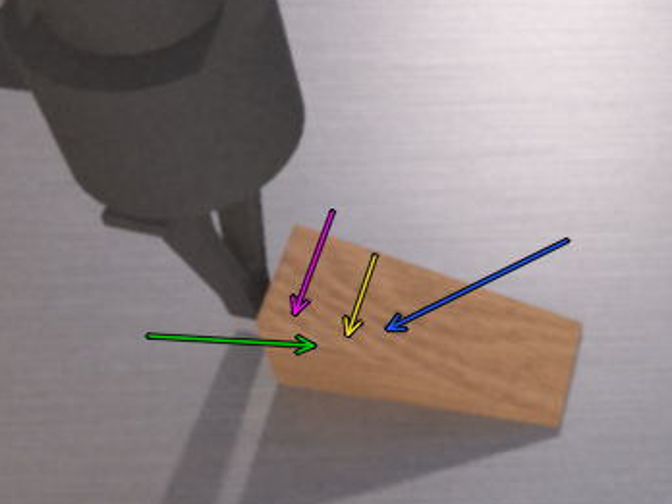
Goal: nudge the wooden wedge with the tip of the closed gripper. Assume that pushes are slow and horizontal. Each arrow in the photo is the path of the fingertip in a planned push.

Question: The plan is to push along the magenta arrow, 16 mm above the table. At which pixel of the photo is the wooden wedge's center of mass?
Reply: [387, 328]

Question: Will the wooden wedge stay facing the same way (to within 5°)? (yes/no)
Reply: no
